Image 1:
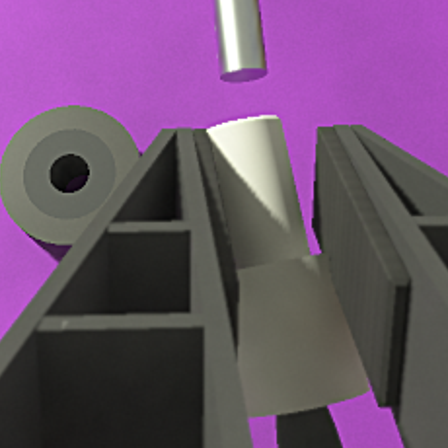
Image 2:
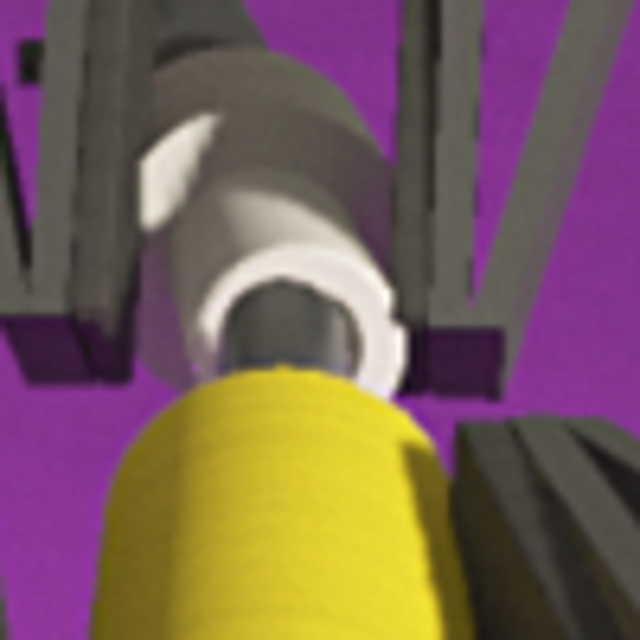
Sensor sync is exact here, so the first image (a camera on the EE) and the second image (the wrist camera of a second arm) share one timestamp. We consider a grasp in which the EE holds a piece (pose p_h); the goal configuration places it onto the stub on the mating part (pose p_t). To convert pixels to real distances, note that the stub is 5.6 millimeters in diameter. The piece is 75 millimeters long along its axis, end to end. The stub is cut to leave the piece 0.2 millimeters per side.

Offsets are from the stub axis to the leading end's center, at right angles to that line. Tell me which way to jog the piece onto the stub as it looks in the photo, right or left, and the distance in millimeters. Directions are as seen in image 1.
Right, 1.1 millimeters
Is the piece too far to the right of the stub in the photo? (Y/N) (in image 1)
N
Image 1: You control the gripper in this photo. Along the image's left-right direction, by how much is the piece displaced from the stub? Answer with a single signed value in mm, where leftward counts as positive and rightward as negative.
+1.1 mm
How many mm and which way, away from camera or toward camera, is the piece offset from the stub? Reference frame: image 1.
2.4 mm away from the camera.
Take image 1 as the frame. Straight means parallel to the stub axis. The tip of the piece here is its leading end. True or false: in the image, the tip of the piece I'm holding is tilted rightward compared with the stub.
False
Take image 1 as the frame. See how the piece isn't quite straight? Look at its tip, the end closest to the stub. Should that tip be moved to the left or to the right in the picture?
Right
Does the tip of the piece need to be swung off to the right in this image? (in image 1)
Yes.
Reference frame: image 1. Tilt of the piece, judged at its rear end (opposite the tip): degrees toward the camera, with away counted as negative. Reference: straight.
-5.2°
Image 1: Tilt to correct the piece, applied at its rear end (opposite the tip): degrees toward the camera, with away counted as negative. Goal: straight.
5.2°
